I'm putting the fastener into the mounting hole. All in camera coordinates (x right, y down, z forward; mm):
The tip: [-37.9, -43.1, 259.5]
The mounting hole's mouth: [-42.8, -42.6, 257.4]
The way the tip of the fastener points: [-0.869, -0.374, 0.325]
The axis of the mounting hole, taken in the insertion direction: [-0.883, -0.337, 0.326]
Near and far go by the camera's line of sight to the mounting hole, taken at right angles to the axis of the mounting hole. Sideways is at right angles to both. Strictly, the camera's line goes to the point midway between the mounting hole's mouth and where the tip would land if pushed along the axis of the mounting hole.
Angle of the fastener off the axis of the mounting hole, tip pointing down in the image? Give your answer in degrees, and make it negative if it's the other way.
-2.3

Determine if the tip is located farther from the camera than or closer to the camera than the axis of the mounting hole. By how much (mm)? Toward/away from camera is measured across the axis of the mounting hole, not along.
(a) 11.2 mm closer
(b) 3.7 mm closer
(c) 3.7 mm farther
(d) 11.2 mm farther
c

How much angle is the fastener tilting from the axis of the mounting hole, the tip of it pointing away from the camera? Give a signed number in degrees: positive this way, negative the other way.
0.2

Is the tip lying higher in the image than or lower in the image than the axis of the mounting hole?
Higher
